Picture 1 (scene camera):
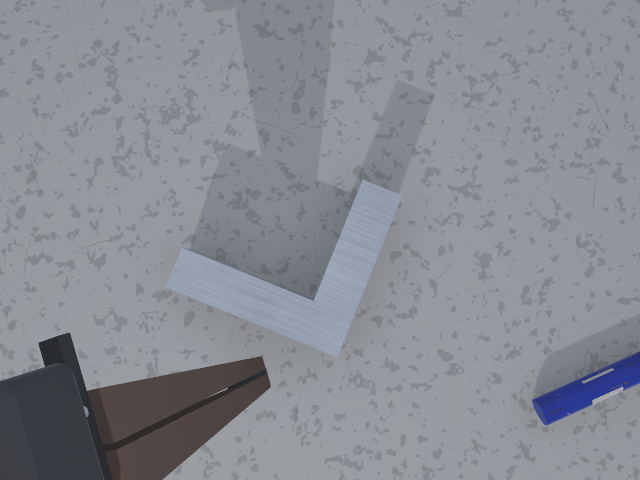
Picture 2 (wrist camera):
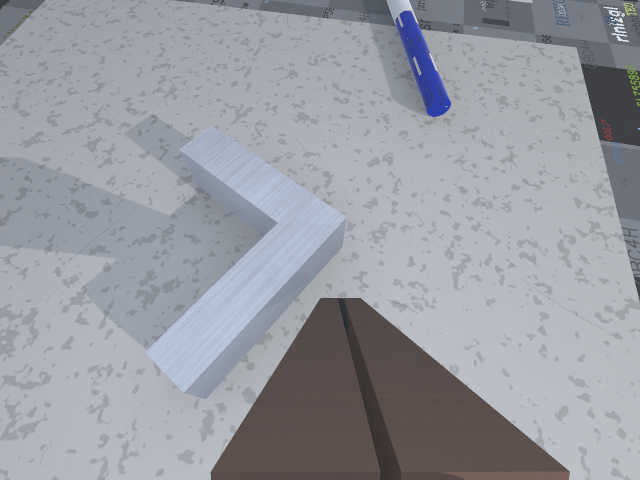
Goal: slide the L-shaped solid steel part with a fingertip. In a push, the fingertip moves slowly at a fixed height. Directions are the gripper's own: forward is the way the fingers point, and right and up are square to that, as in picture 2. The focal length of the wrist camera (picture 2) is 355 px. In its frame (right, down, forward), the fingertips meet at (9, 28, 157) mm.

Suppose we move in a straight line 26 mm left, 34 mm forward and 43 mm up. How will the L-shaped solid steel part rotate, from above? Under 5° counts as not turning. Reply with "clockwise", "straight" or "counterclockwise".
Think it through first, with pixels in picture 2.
The push goes from (340, 304) to (286, 200).
In picture 2, it goes mostly up.
The center of mass is at (254, 243). Projected to the push's height, it's at (251, 235).
The push's line passes right of the center of mass.
Pushing up, right of the center of mass, turns it counterclockwise.
Answer: counterclockwise

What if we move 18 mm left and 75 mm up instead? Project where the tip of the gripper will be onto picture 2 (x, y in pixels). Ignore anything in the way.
(298, 128)
